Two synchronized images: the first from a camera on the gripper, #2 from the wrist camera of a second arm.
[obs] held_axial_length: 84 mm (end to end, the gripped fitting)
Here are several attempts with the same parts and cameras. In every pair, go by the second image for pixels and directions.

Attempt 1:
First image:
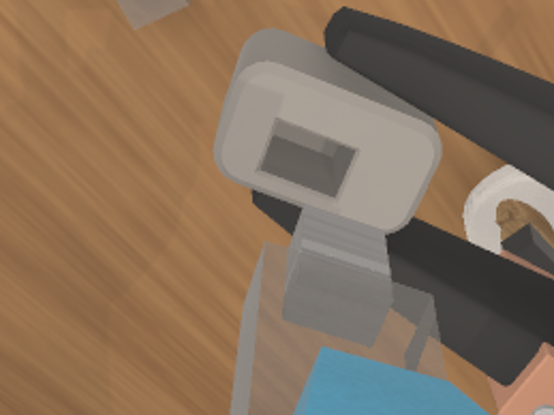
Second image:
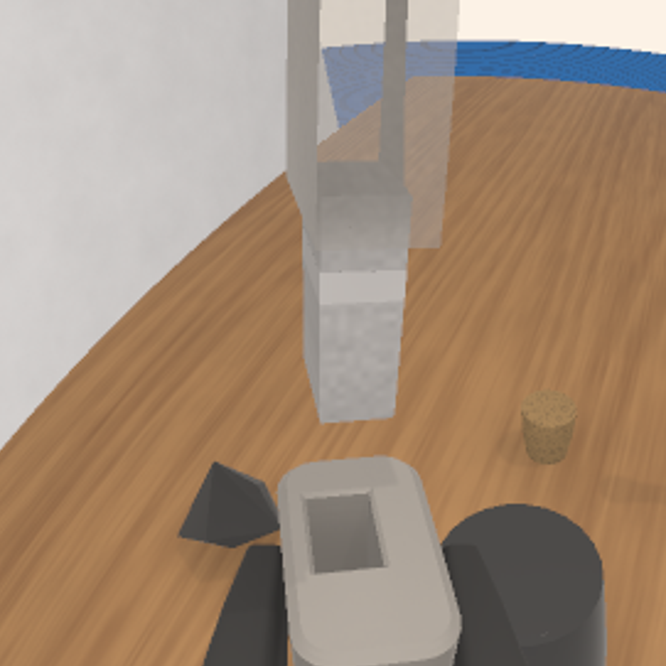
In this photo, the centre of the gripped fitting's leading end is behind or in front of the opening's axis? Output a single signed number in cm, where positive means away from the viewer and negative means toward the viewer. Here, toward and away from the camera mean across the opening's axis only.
-0.47

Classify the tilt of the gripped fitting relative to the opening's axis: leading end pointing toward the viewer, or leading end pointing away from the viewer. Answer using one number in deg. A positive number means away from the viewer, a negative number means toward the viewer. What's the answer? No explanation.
-2

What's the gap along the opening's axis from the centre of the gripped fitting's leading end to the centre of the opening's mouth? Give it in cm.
2.77 cm

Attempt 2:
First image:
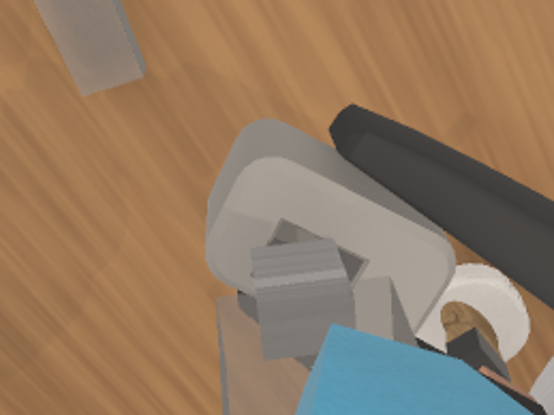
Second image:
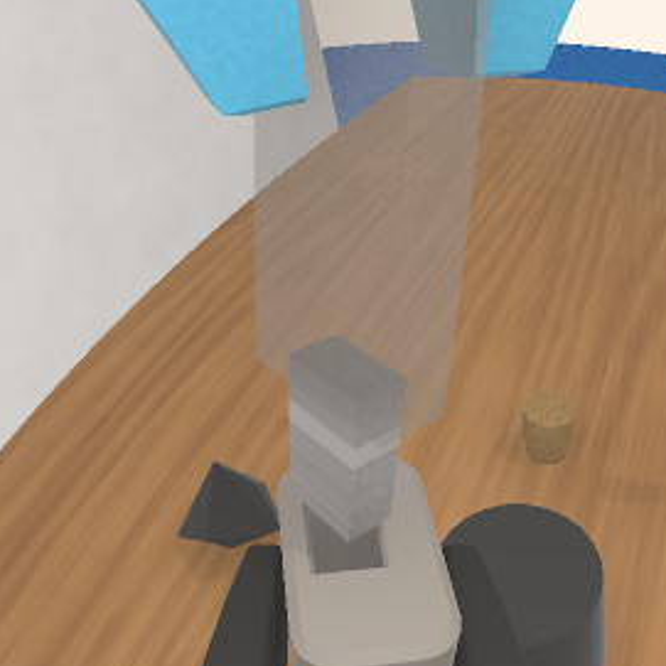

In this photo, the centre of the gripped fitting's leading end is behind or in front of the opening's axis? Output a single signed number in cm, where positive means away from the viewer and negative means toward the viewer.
0.29

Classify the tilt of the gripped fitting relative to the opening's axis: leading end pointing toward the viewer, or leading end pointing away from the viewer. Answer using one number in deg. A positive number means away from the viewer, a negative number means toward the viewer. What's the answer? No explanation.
0

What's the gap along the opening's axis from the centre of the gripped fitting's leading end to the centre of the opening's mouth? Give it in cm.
0.16 cm

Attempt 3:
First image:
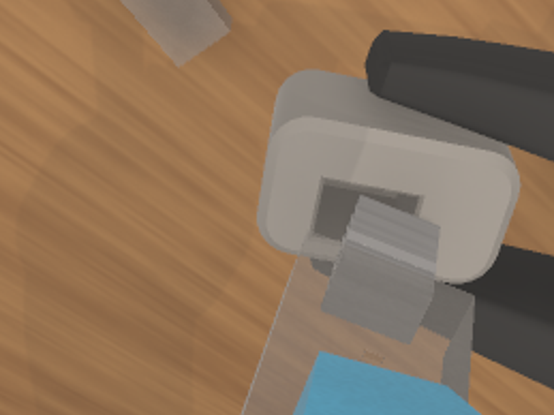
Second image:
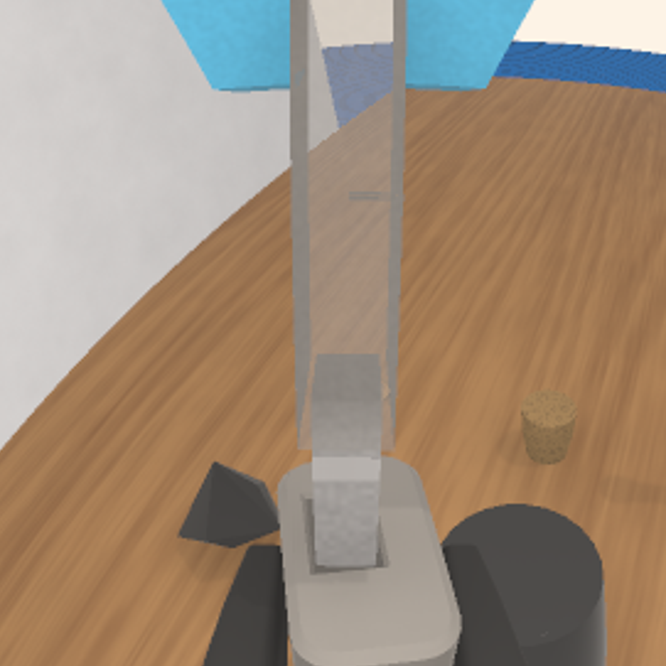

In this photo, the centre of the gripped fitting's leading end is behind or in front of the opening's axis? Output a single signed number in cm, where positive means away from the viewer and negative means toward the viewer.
-0.40

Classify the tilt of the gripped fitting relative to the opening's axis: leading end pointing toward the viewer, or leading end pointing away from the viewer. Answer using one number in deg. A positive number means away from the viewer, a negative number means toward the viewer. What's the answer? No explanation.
-8

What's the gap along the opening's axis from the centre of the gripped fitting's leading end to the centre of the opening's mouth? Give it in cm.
0.26 cm

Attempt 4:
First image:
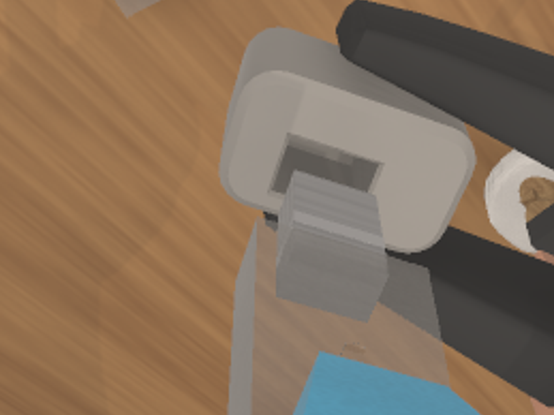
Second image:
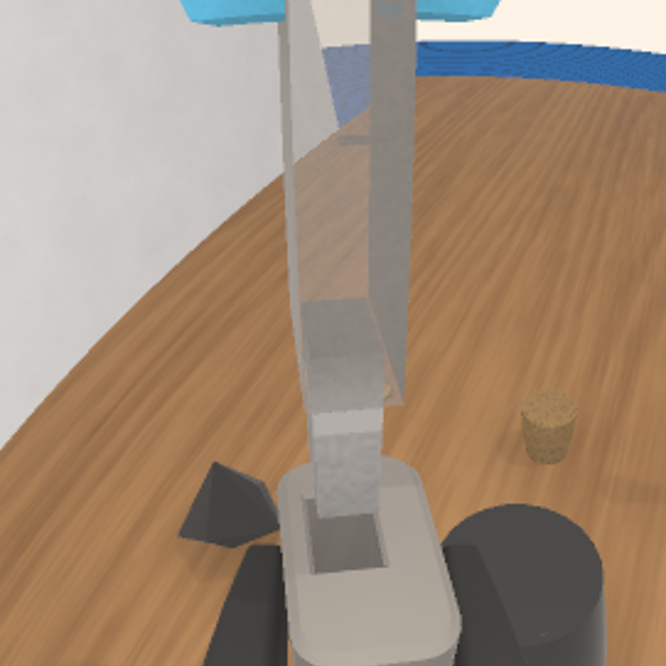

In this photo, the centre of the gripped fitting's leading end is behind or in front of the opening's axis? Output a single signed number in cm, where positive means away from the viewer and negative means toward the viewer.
0.00

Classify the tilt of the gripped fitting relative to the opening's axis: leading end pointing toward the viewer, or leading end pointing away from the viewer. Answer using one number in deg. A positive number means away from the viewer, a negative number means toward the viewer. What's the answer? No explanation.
0

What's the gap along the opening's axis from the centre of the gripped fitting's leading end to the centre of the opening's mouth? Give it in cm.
0.89 cm

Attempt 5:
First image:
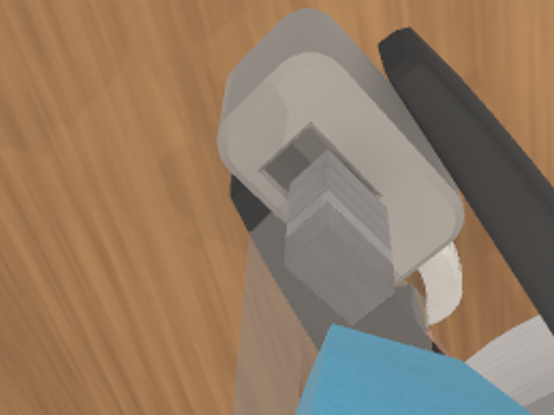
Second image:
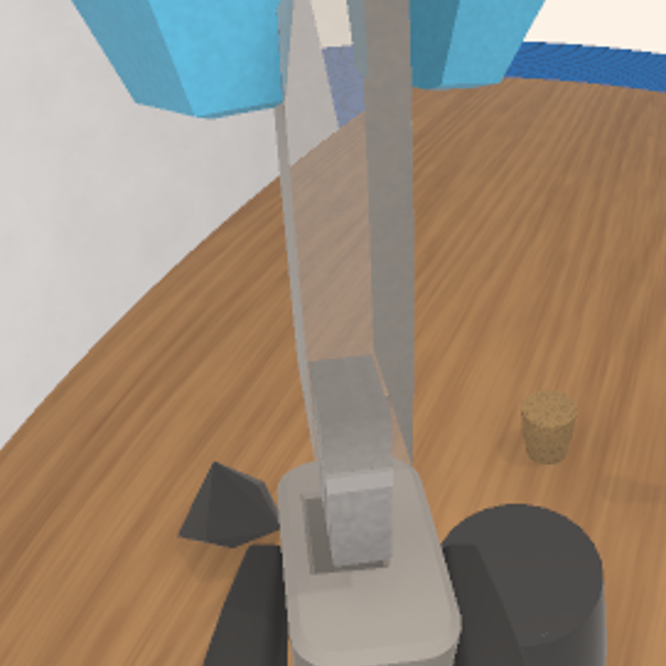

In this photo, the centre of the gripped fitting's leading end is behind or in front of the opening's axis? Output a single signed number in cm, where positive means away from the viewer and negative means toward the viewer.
-0.22

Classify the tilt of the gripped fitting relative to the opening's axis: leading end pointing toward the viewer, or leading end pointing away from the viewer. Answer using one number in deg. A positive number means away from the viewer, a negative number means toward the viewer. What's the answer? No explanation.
0

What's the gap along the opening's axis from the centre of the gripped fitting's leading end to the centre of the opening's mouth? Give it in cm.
0.20 cm

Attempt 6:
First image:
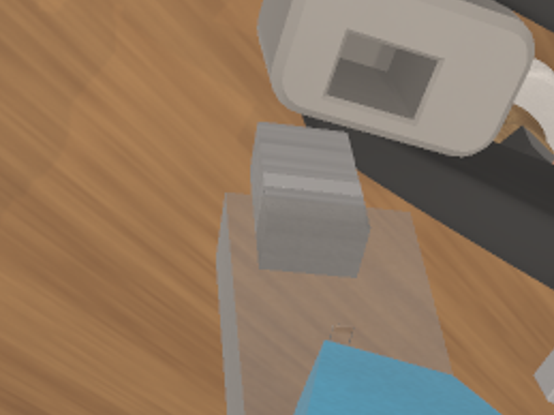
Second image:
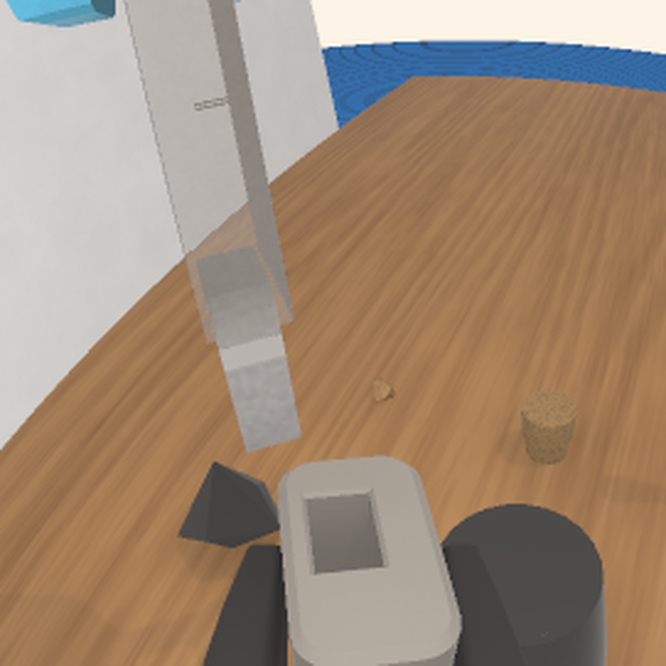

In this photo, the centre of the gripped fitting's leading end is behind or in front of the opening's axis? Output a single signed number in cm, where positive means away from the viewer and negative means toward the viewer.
1.18

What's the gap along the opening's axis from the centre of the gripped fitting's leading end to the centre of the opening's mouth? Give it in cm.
1.16 cm
